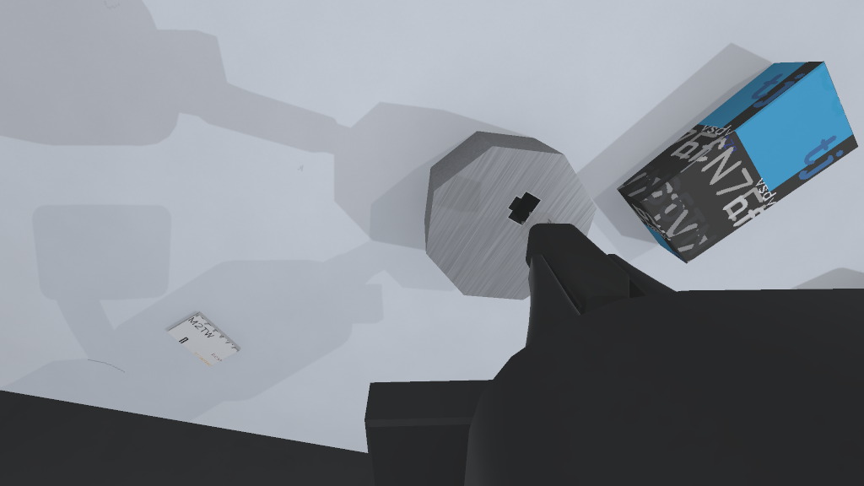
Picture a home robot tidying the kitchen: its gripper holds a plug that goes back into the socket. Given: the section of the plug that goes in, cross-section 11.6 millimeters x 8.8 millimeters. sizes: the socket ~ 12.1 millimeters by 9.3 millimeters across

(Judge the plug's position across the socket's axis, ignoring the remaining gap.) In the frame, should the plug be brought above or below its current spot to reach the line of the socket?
Above
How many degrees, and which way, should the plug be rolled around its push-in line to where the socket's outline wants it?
29° clockwise.
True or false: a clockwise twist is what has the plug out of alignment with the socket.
False
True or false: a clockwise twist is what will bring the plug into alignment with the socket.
True
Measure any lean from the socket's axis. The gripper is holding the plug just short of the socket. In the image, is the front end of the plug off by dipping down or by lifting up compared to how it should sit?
down
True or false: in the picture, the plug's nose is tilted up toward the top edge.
False
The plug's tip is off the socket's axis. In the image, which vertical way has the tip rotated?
Down
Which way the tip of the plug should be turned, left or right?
It should be turned to the left.
